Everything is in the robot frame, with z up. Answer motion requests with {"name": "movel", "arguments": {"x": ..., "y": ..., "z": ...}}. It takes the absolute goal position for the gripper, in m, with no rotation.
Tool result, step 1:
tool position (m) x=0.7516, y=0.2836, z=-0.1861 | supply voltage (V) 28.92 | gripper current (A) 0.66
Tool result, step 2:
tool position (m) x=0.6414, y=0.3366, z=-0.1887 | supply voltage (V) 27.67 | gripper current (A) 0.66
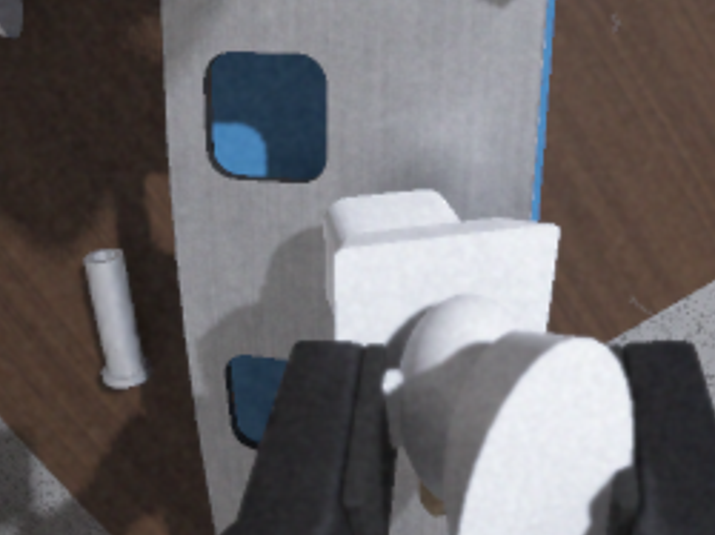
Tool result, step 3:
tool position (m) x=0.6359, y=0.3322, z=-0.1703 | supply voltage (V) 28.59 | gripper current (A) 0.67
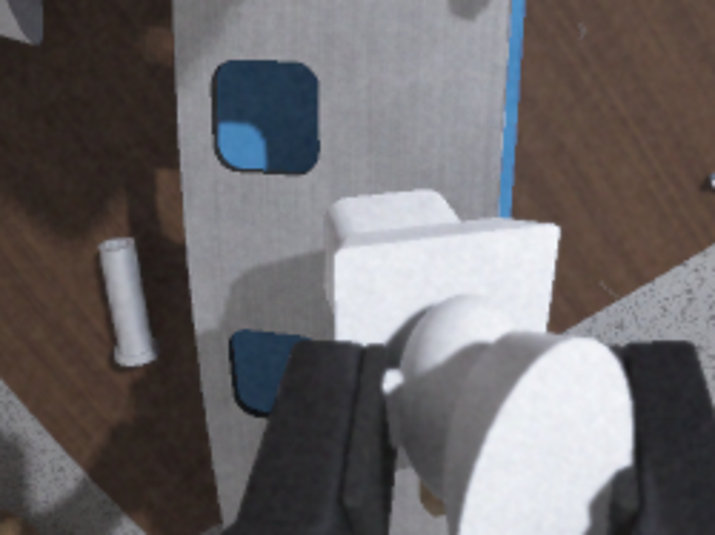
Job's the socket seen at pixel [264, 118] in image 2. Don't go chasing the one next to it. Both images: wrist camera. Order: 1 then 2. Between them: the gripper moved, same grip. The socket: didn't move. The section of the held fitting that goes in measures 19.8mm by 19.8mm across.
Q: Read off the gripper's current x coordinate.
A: 0.6359
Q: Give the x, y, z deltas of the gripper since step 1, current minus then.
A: x=-0.1157, y=0.0486, z=0.0158
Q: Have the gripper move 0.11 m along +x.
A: {"name": "movel", "arguments": {"x": 0.7459, "y": 0.3322, "z": -0.1703}}
